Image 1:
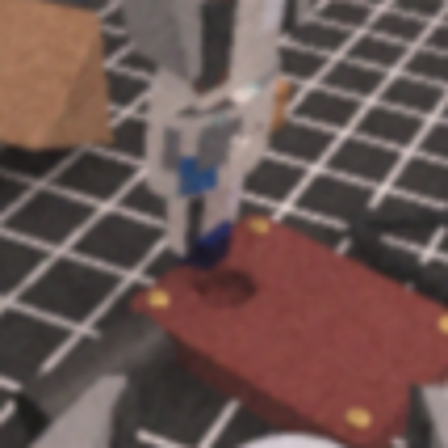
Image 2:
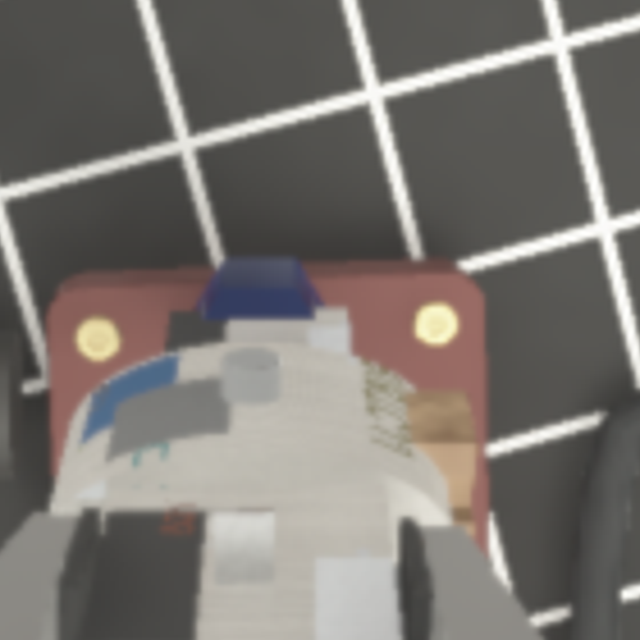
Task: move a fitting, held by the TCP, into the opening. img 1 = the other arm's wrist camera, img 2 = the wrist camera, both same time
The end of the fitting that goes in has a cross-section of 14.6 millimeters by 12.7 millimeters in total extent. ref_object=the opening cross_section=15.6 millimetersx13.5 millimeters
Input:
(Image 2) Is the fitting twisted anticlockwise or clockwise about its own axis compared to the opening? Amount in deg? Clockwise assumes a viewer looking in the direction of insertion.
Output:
2° clockwise
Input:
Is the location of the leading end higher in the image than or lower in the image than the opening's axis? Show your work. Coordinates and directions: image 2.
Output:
Leading end at (260, 312), opening at (234, 406)
Gap along the axis ≈ 3.4 mm
Pushed straight in, it lands at (259, 306)
Its miss has a component of 99.6 px toward the top of the picture
Scale that way ≈ 9.19 px/mm
Offset = 99.6 / 9.19 = 10.8 mm
Answer: higher
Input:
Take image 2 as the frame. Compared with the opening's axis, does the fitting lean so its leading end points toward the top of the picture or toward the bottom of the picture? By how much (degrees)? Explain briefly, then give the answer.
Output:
Leading end at (260, 312)
50 mm back along its center line: (250, 536)
If it were straight, that would be at (275, 427)
The difference has a component of 110.5 px toward the bottom of the picture
At about 12.07 px/mm, that's 110.5 / 12.07 = 9.2 mm
Its back end leans asin(9.2 / 50) = 11° that way, so its leading end points toward the top of the picture
Answer: 11° up
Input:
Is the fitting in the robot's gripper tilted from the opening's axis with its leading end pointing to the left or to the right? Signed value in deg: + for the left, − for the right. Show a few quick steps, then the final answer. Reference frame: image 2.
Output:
Leading end at (260, 312)
50 mm back along its center line: (250, 536)
If it were straight, that would be at (275, 427)
The difference has a component of 26.5 px to the left
At about 12.53 px/mm, that's 26.5 / 12.53 = 2.1 mm
Its back end leans asin(2.1 / 50) = 2° that way, so its leading end points to the right
Answer: -2
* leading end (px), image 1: (199, 249)
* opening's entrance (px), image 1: (225, 286)
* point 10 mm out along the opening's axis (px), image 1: (224, 253)
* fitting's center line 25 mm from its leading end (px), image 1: (207, 174)
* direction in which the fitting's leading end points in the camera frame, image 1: [-0.20, 0.66, 0.72]
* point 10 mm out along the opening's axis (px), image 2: (235, 429)
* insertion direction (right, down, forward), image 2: [-0.13, -0.16, 0.98]
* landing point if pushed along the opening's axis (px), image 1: (200, 260)
